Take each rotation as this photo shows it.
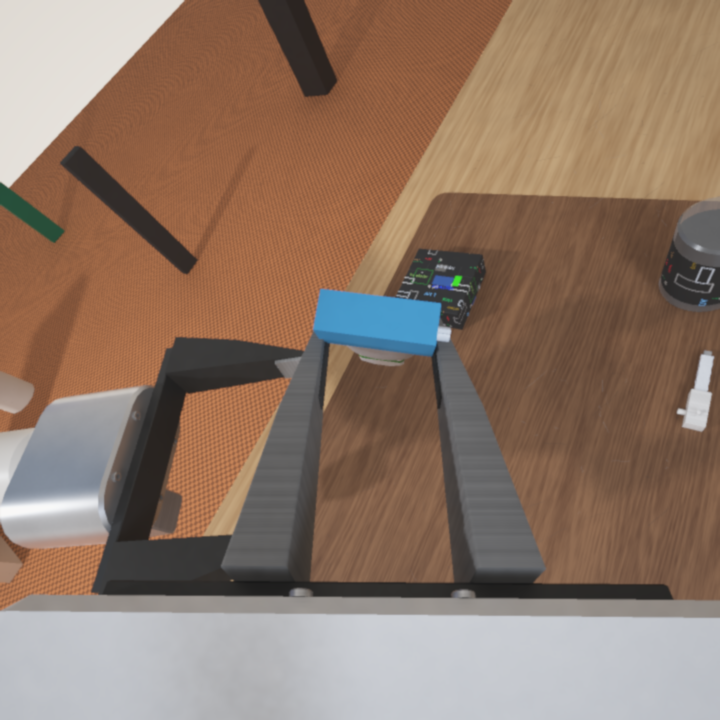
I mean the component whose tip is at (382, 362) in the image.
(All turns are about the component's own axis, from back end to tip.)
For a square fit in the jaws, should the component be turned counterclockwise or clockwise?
Counterclockwise
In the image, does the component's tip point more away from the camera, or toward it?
Away
